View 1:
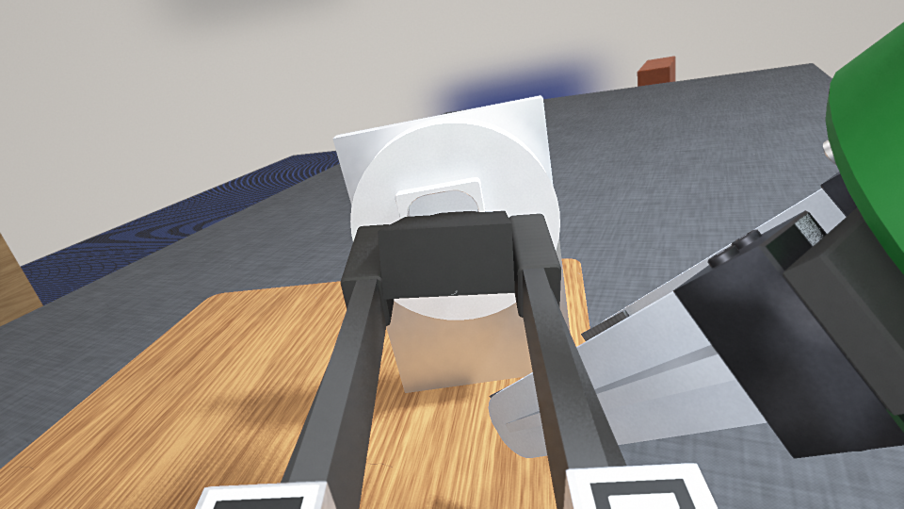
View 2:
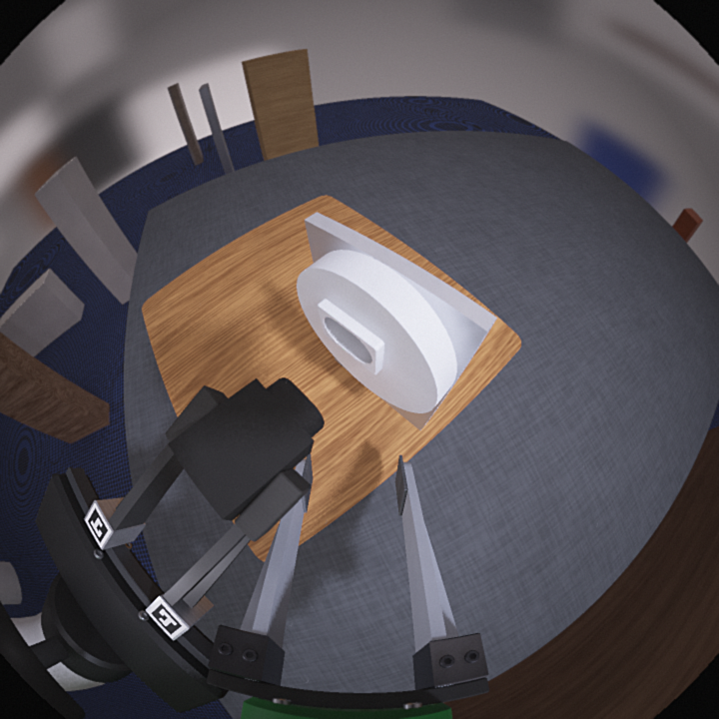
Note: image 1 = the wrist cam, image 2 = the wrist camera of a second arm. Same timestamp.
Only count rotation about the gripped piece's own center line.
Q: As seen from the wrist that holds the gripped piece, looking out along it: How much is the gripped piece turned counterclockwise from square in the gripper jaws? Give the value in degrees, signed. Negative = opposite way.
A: -0.5

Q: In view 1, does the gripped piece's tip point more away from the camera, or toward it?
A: away
